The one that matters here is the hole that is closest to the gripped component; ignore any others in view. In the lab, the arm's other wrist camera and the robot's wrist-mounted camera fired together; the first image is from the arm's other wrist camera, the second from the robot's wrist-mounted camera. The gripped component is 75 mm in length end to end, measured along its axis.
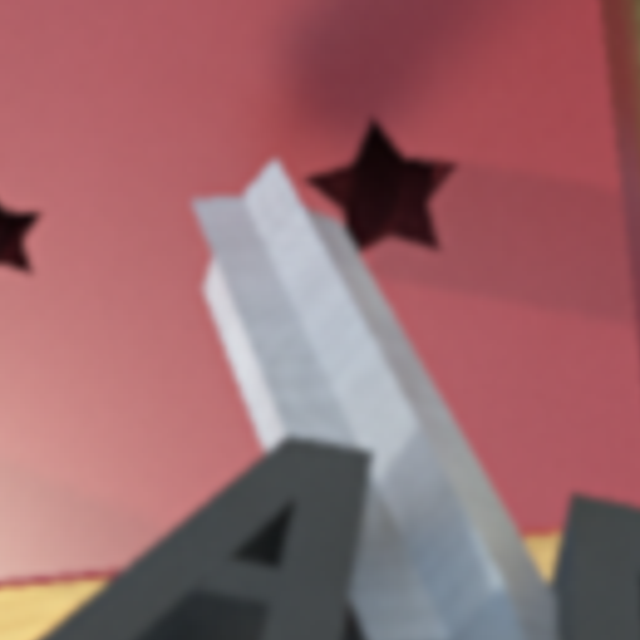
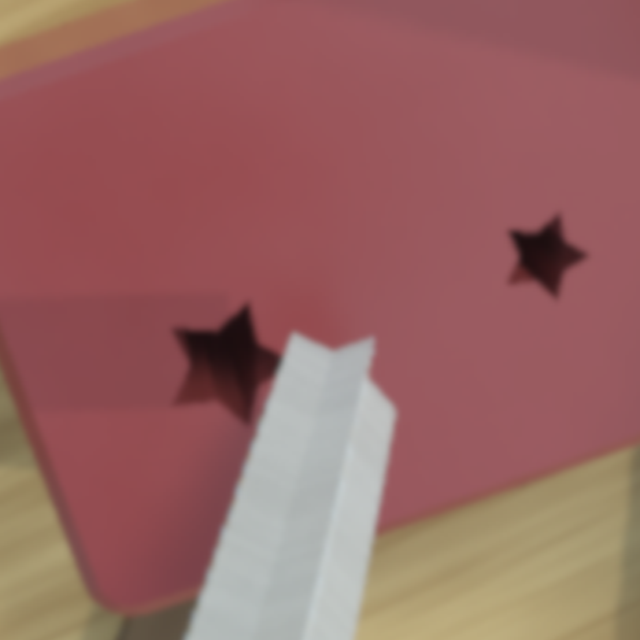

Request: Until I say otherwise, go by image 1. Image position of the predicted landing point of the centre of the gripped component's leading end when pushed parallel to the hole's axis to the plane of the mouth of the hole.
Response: (277,183)
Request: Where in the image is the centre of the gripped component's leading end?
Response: (261,233)
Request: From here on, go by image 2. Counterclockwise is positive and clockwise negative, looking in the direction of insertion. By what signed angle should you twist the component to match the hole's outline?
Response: +19°
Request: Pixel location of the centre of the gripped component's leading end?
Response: (331,387)
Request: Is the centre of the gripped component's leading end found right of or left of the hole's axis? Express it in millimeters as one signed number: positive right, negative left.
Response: 7.4
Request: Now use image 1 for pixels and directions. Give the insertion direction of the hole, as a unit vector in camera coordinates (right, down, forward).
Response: [0.01, -0.34, 0.94]
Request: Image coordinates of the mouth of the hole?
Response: (383,194)
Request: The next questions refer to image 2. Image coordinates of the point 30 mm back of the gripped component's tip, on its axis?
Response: (282,569)
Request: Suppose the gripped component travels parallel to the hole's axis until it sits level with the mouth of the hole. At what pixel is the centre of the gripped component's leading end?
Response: (317,354)
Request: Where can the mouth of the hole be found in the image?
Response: (227,365)
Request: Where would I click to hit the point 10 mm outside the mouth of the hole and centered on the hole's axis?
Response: (236,398)
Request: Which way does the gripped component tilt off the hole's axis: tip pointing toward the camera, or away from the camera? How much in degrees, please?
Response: toward, 3°
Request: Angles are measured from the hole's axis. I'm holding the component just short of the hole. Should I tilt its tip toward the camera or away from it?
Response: Away from the camera.
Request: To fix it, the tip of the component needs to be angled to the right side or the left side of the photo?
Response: It needs to be angled to the left side.
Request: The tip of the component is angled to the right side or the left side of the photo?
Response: It is angled to the right side.
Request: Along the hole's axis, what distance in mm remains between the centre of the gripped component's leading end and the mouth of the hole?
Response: 10.0 mm
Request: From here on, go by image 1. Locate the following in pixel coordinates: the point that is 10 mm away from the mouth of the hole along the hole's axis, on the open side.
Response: (373,244)
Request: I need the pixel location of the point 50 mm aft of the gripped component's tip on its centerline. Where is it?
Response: (384,495)
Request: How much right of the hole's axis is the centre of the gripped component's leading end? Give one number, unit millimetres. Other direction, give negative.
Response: -7.5
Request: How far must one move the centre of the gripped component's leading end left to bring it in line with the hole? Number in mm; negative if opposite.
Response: -7.5
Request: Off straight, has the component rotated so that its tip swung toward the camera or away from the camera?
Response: Away from the camera
